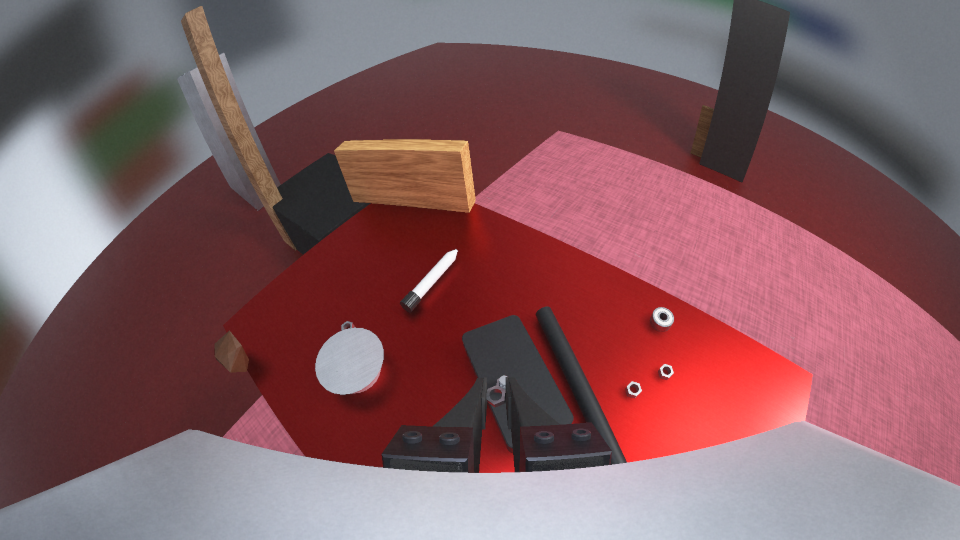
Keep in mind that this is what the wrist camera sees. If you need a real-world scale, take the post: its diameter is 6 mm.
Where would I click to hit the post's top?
(504, 379)

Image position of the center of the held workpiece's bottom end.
(496, 398)

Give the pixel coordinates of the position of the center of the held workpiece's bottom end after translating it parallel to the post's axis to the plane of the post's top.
(498, 409)

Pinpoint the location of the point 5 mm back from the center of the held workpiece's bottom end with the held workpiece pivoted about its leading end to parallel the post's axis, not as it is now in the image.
(496, 394)

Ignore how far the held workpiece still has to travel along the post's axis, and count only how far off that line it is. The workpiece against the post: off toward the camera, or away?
toward the camera

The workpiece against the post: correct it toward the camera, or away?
away

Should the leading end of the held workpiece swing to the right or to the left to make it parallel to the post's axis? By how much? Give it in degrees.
Hard to tell from this view: probably between 16 degrees left and 12 degrees right. I'd look again from closer, or from another side.
